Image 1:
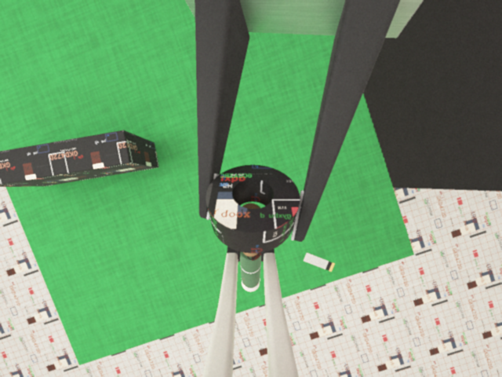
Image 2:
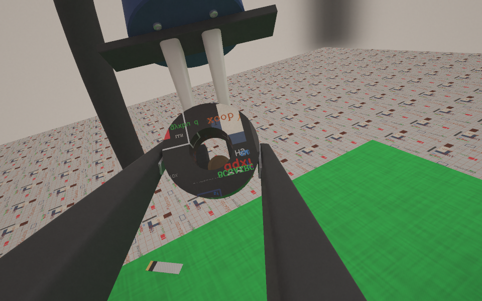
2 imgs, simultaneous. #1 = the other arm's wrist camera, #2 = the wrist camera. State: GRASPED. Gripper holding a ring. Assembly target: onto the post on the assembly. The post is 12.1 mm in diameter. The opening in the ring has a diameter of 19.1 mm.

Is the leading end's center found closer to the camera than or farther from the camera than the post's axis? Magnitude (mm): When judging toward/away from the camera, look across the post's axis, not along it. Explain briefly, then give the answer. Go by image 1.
Leading end at (252, 215), post at (250, 209)
Gap along the axis ≈ 1.0 mm
Pushed straight on, it lands at (252, 216)
Its miss has a component of 7.8 px closer to the camera
Scale that way ≈ 1.47 px/mm
Offset = 7.8 / 1.47 = 5.3 mm
Final answer: Closer, 5.3 mm
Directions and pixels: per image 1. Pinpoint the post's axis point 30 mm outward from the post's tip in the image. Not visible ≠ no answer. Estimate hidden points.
(250, 164)
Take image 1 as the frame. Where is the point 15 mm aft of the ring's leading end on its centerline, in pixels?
(252, 195)
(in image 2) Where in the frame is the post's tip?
(219, 166)
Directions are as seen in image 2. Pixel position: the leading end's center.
(214, 156)
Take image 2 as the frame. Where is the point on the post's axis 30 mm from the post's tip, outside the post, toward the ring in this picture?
(212, 153)
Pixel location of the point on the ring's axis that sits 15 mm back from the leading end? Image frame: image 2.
(211, 149)
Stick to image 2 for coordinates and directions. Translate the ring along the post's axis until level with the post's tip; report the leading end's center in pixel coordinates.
(215, 156)
